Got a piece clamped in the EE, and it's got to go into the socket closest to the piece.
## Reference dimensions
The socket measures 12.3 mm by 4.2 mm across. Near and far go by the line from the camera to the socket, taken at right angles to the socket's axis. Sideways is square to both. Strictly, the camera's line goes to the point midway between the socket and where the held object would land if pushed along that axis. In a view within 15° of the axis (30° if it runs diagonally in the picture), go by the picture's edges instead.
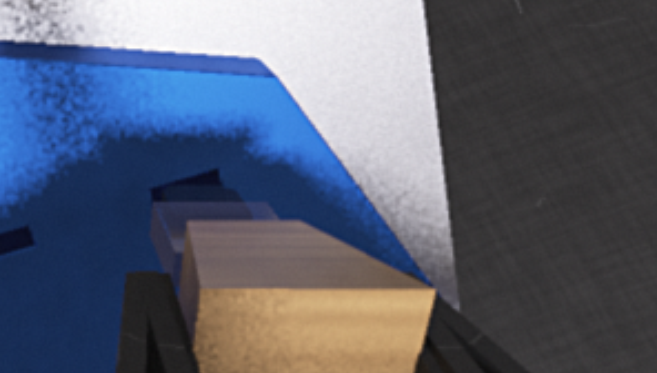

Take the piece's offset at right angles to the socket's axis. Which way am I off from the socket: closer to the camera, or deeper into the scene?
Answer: Closer to the camera.
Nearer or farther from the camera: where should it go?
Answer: farther
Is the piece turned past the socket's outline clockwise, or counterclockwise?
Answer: clockwise
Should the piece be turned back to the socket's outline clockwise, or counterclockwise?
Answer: counterclockwise
